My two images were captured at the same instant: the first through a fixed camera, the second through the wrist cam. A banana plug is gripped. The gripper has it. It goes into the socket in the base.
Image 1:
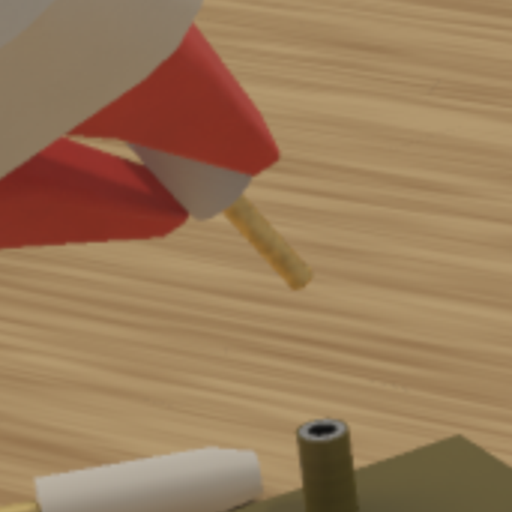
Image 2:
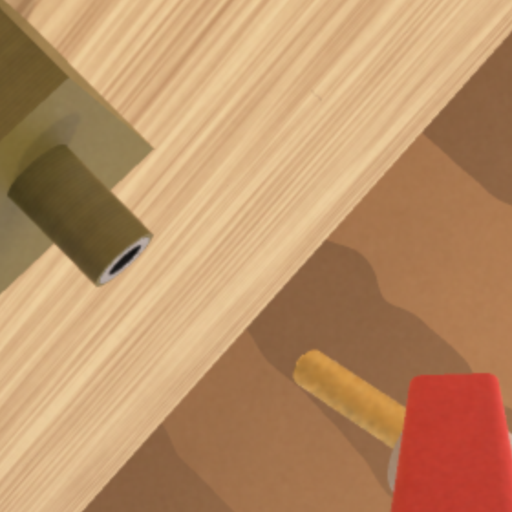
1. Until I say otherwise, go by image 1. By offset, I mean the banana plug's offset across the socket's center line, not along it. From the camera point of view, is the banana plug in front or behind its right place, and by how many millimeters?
Behind, 6 mm
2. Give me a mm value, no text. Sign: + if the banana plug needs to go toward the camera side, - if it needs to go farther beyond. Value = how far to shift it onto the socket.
6
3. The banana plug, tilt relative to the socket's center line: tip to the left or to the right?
Right
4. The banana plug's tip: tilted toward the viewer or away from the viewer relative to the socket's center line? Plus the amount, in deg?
Away, 4 degrees
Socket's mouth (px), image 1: [322, 430]
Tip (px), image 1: [304, 282]
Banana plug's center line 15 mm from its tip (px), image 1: [237, 208]
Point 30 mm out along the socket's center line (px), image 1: [299, 237]
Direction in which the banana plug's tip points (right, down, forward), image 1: [0.55, 0.62, 0.55]
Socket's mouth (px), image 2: [124, 259]
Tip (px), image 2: [304, 364]
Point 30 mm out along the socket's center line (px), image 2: [328, 467]
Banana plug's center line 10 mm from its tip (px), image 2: [370, 409]
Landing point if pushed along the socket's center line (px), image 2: [167, 226]
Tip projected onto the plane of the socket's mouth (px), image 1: [320, 412]
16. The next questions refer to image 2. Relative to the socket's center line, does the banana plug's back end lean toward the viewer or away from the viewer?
Toward
